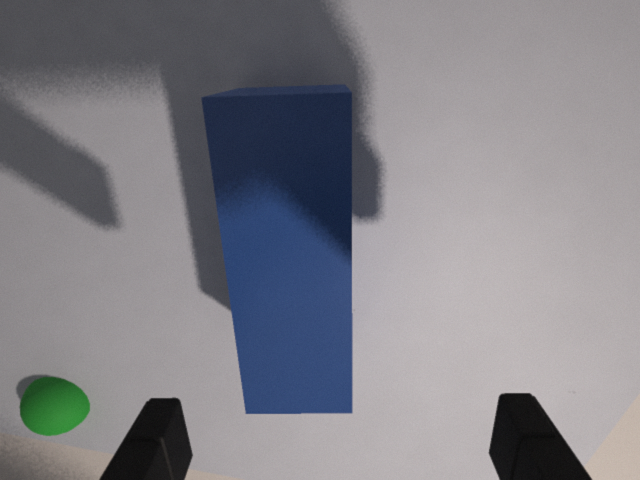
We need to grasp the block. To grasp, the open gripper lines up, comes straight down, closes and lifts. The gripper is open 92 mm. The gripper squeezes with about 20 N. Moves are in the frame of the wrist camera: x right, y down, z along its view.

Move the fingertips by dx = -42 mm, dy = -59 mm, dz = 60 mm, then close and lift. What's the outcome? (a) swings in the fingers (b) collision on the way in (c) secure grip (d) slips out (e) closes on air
b

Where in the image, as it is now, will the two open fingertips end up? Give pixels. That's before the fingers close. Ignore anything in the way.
[139, 236] and [341, 231]

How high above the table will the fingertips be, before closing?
5 mm
